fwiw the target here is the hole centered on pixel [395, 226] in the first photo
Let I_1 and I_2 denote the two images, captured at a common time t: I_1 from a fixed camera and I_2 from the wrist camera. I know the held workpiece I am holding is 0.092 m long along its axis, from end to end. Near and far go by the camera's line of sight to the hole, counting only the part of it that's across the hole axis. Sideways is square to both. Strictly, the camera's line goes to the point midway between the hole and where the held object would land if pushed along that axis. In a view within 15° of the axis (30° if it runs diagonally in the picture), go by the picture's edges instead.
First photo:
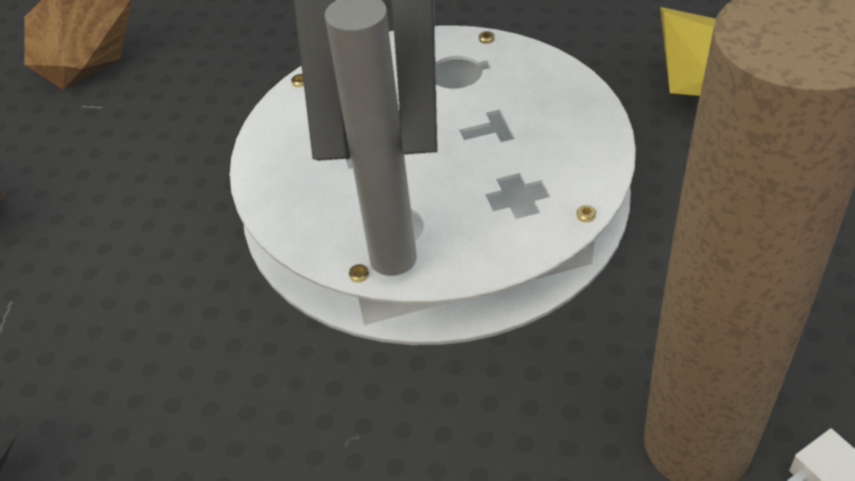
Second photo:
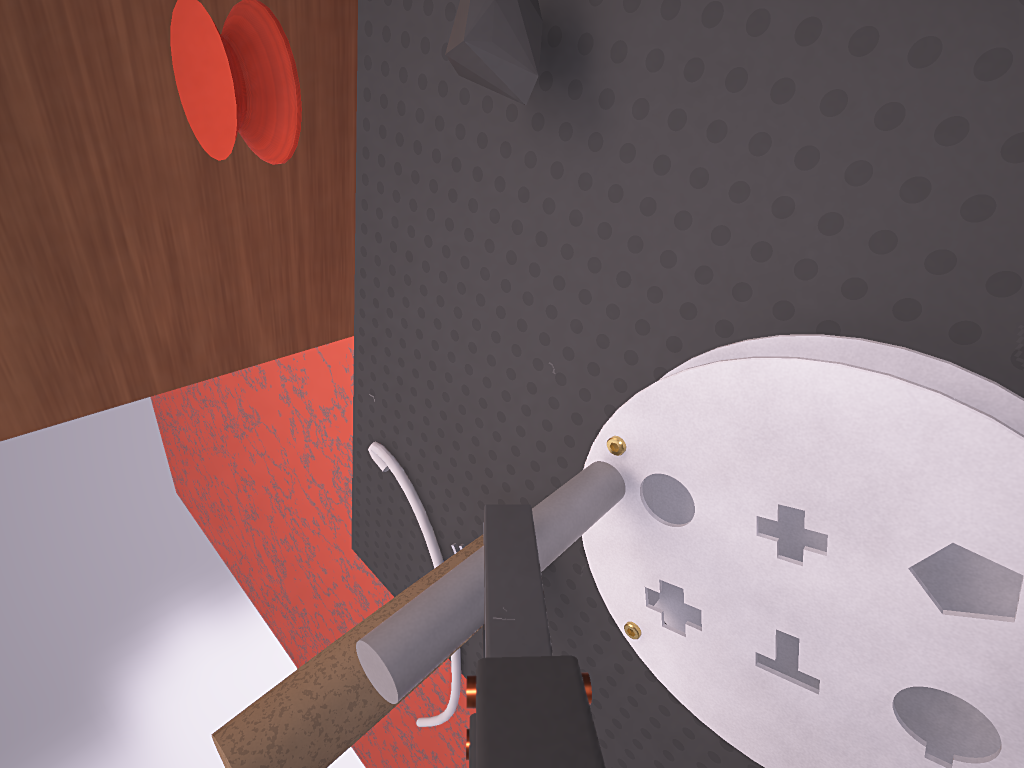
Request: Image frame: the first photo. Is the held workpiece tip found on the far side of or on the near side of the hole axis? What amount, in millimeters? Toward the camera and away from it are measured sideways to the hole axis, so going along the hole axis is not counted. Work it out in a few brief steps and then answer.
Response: The first photo: tip at (393, 257), hole at (395, 226)
The second photo: tip at (605, 481), hole at (666, 500)
Let g be the gap along the axis, d the offset away from the first photo's camera, and s the offset to the right in the first photo
s ≈ -2.3 mm
In the first photo it looks -9.6 mm out along the axis: 0.69 g + 0.72 d = -9.6
In the second photo it looks 9.5 mm out along the axis: 0.66 g - 0.36 d + 0.66 s = 9.5
Solving: g = 6.2 mm, d = -19.3 mm
Answer: 19.3 mm to the near side
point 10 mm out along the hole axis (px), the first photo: (392, 206)
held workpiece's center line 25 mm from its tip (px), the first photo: (384, 202)
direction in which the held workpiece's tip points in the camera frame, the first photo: [0.07, 0.68, 0.73]
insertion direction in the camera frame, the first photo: [0.07, 0.68, 0.73]
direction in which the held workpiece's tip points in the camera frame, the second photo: [0.67, -0.32, 0.67]
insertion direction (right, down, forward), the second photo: [0.67, -0.32, 0.67]
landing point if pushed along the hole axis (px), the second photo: (615, 473)
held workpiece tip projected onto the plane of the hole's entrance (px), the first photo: (395, 270)

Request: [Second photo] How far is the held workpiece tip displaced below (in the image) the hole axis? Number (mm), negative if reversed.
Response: -17.3

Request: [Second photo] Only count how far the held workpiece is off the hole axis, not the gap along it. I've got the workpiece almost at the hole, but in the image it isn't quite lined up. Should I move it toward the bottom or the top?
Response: bottom
